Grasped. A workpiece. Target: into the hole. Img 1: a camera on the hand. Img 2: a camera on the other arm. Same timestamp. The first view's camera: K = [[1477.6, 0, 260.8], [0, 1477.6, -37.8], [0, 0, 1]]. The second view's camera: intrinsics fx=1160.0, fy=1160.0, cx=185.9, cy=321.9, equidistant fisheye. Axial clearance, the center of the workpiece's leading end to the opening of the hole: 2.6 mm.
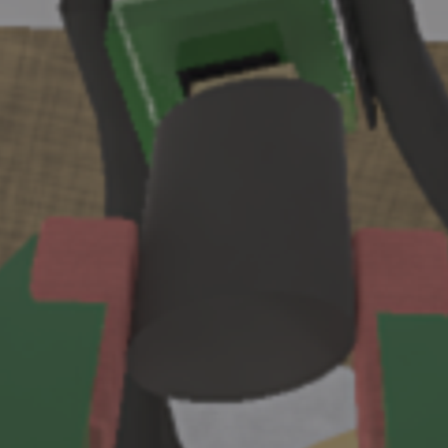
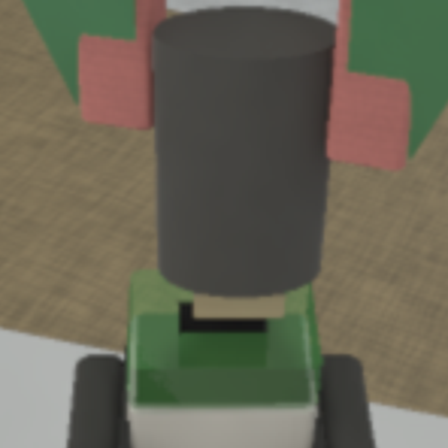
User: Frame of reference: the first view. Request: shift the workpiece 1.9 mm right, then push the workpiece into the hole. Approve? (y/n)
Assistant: No. That move goes the wrong way. Move the workpiece 1.9 mm left. Then slide it straight in.
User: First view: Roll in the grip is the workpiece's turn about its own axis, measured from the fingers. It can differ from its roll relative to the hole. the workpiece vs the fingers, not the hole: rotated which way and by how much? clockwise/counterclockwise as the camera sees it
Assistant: counterclockwise, 16.4°
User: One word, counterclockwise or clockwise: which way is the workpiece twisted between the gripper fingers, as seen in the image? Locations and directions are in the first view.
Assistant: counterclockwise
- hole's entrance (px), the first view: [232, 83]
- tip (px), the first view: [249, 95]
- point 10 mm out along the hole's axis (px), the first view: [229, 136]
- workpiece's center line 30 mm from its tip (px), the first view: [242, 281]
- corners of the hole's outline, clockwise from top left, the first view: [174, 70], [276, 49], [290, 96], [190, 116]
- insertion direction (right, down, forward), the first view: [0.01, -0.48, 0.88]
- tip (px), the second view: [237, 302]
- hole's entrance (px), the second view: [222, 316]
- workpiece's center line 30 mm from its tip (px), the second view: [245, 99]
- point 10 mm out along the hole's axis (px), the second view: [224, 256]
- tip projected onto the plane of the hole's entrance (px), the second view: [237, 318]
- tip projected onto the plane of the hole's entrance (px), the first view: [250, 82]
